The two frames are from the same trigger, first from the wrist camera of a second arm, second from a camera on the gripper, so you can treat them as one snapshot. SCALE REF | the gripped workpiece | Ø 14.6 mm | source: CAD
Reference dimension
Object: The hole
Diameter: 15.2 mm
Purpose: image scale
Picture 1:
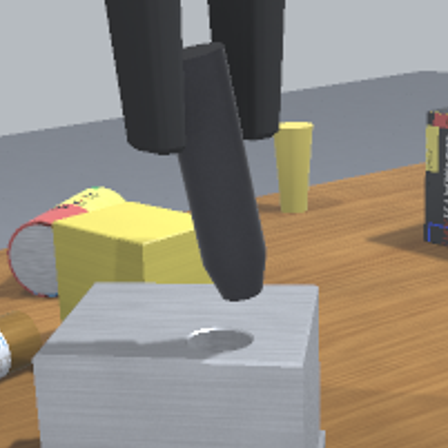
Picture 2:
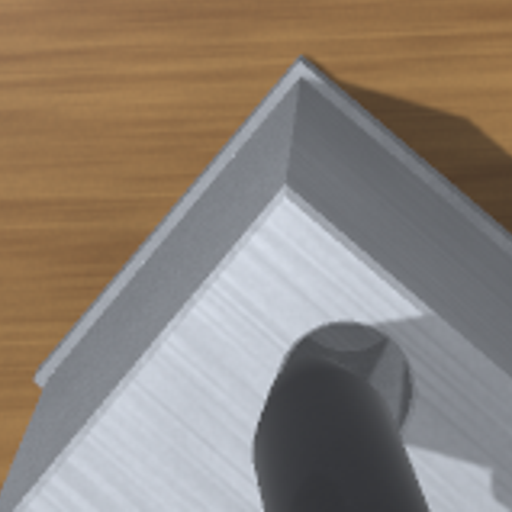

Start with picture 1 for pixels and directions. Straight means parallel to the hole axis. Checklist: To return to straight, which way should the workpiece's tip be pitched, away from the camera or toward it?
The tip should be pitched 5° toward the camera.
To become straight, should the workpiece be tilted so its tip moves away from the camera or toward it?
It should be tilted so its tip moves toward the camera.
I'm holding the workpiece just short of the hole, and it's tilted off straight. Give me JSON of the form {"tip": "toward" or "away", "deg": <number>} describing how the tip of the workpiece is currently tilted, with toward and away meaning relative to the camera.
{"tip": "away", "deg": 5}
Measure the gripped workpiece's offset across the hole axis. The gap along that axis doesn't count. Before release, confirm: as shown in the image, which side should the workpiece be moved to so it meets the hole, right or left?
Left
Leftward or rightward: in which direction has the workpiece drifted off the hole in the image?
Rightward
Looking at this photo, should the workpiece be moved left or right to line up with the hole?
It should be moved left.
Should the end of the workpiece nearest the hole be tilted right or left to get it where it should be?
left
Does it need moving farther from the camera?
Yes.
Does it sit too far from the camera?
No.
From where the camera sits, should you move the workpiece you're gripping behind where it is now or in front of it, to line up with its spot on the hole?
Behind
